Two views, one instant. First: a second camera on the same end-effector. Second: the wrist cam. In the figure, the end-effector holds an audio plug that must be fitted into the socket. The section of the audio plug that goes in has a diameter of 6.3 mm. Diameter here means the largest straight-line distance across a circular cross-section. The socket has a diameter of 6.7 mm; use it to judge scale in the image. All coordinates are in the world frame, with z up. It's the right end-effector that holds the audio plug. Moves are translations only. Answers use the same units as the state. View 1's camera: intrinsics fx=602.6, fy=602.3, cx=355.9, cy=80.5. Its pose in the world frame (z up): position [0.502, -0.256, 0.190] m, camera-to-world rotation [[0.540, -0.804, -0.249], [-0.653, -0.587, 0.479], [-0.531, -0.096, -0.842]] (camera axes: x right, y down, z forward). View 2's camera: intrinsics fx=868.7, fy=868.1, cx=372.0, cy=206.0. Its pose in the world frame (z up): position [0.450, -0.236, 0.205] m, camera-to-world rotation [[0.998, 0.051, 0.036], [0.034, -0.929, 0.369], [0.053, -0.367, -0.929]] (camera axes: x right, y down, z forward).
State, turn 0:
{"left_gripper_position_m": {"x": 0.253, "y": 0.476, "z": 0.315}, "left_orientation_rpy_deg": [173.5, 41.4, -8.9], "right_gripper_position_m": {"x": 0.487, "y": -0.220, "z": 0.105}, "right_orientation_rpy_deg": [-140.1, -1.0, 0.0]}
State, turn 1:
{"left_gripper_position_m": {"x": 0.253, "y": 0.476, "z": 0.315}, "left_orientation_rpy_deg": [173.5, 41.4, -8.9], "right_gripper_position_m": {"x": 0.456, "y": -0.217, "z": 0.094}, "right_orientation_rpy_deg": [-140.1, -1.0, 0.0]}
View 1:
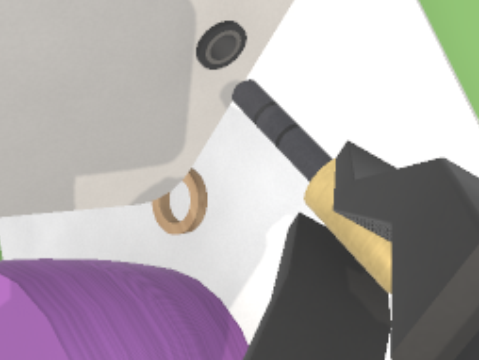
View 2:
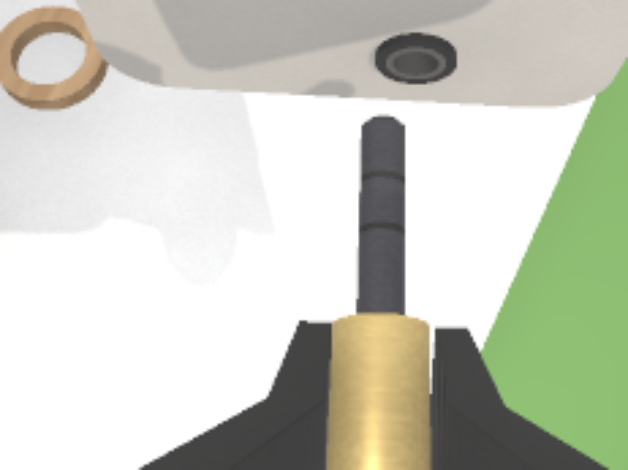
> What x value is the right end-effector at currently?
0.456
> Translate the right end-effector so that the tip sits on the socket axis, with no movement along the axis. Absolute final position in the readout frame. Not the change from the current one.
{"x": 0.460, "y": -0.217, "z": 0.096}
